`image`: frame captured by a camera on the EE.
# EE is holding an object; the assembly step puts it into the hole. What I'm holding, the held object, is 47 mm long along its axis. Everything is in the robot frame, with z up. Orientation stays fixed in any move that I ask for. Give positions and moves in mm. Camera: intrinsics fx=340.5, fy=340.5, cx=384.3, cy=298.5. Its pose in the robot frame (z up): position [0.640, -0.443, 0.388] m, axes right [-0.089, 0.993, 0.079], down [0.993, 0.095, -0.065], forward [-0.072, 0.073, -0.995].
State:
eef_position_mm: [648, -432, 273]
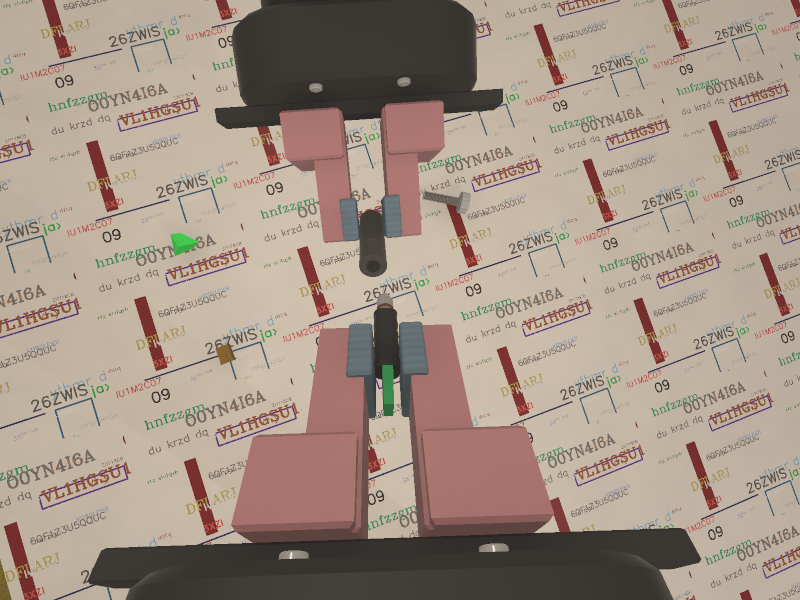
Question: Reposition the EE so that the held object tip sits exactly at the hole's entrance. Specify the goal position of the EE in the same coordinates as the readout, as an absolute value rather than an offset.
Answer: [635, -437, 259]
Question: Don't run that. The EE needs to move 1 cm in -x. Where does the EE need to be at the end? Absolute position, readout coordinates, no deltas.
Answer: [638, -432, 273]
